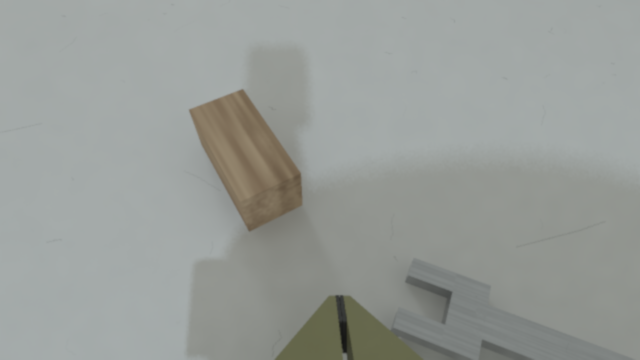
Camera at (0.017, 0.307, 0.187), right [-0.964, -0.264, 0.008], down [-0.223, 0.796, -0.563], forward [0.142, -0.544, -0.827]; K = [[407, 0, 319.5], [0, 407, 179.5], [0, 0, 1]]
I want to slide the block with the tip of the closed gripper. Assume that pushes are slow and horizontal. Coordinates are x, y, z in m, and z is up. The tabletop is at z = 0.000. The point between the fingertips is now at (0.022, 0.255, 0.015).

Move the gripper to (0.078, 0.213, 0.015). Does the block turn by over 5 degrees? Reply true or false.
true

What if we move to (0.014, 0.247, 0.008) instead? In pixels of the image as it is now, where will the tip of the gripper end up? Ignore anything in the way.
(358, 300)

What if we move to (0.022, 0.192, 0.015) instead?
(369, 187)

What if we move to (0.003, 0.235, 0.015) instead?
(392, 275)
